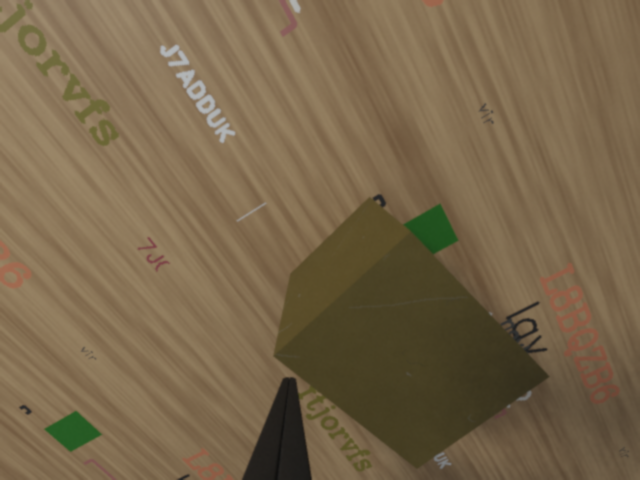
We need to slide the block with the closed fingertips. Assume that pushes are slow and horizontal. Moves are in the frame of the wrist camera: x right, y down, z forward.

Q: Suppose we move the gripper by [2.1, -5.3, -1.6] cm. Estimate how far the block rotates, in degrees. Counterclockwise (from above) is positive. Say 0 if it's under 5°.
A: -40

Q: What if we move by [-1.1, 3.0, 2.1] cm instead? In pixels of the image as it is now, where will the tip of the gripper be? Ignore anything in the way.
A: [273, 419]

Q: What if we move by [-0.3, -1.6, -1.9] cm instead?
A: [277, 363]

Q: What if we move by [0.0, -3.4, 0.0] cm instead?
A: [289, 303]
